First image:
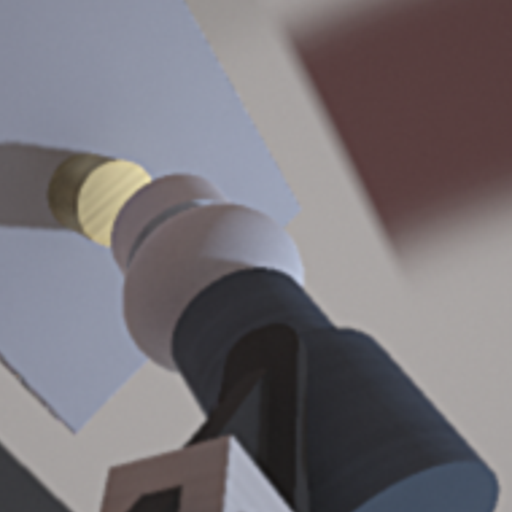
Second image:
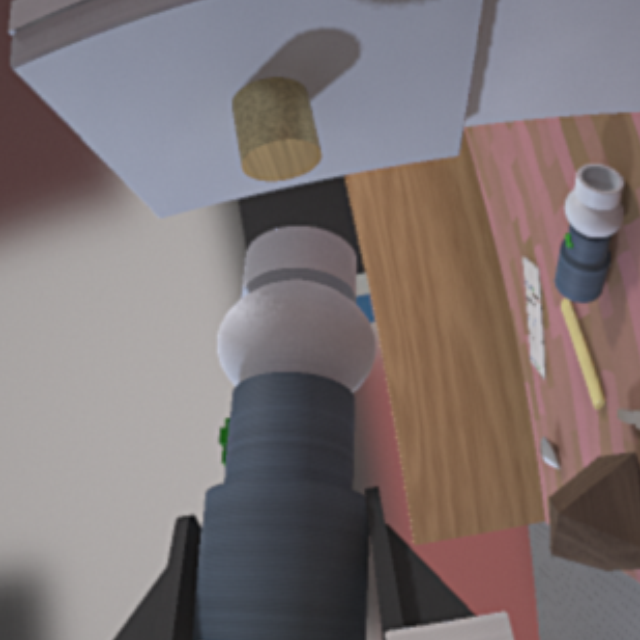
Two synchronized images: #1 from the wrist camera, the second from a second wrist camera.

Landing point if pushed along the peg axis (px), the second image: (281, 157)
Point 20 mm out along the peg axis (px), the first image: (163, 220)
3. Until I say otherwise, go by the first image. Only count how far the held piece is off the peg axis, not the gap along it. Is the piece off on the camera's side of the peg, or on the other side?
the camera's side
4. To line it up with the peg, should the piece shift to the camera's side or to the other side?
the other side
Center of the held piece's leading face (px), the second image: (301, 260)
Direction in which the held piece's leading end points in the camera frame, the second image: [0.06, -0.94, 0.33]
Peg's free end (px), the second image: (281, 161)
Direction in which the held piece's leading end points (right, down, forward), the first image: [-0.48, -0.57, 0.67]
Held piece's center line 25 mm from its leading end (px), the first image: (223, 305)
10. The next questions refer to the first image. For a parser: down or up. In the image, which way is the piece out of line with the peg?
down
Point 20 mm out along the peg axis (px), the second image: (296, 239)
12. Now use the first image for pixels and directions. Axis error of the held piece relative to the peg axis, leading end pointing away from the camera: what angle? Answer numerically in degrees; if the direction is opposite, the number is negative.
1
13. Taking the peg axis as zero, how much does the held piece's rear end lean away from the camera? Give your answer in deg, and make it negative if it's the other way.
-1
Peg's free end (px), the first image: (117, 204)
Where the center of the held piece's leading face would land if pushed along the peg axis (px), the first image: (111, 208)
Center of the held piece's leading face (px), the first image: (170, 230)
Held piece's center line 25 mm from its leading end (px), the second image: (295, 365)
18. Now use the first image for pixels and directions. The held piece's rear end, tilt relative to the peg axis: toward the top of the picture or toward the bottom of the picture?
Down
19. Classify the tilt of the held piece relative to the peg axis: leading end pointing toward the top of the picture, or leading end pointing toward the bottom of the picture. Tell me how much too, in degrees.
20° up
